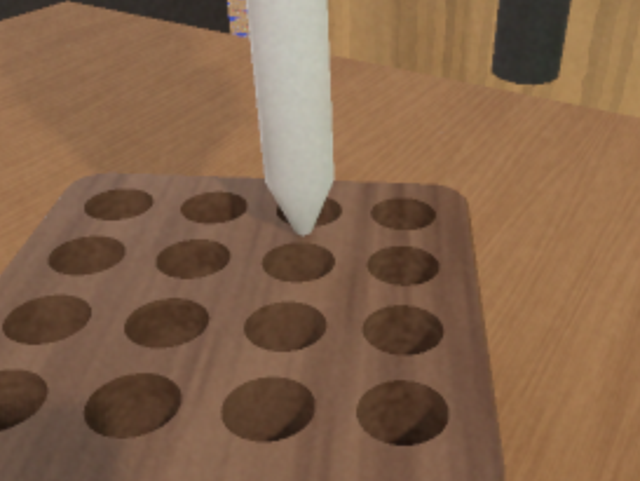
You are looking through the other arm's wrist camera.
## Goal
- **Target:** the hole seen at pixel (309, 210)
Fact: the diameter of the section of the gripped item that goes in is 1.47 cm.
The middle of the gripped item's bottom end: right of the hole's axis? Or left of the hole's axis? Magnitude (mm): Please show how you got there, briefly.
Tip at (303, 230), hole at (309, 210)
Gap along the axis ≈ 0.6 mm
Pushed straight in, it lands at (303, 233)
Its miss has a component of 6.9 px left
Scale that way ≈ 4.35 px/mm
Offset = 6.9 / 4.35 = 1.6 mm
=> Left, 1.6 mm
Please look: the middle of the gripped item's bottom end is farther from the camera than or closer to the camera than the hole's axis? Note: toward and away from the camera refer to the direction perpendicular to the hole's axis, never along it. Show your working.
Tip at (303, 230), hole at (309, 210)
Gap along the axis ≈ 0.6 mm
Pushed straight in, it lands at (303, 233)
Its miss has a component of 22.5 px closer to the camera
Scale that way ≈ 2.17 px/mm
Offset = 22.5 / 2.17 = 10.4 mm
=> Closer
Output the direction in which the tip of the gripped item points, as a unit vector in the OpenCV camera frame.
[-0.03, 0.76, 0.65]
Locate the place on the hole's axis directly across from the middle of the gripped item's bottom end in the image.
(309, 208)
